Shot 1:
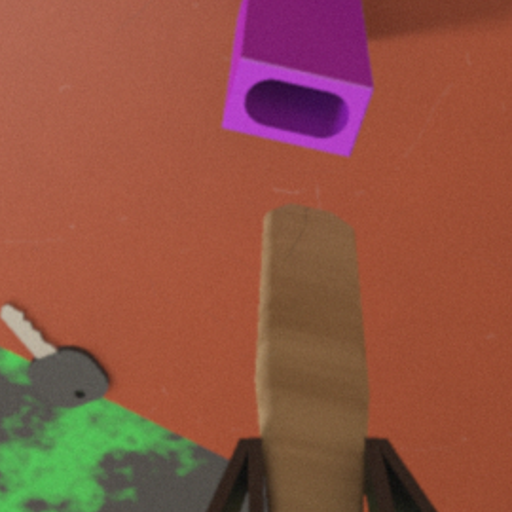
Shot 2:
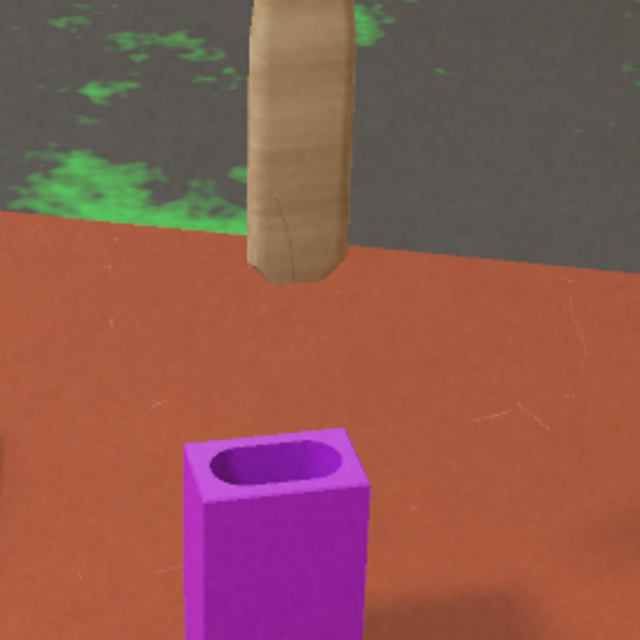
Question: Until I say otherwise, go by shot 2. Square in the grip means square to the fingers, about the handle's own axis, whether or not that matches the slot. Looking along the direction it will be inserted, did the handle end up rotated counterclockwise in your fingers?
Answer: No
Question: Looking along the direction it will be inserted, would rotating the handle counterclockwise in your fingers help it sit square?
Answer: Yes
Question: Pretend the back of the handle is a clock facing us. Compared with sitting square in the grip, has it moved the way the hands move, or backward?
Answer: It has moved the way the hands move, 13.3°.
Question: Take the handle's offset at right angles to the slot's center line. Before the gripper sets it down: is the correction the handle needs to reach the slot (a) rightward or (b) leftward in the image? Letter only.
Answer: b
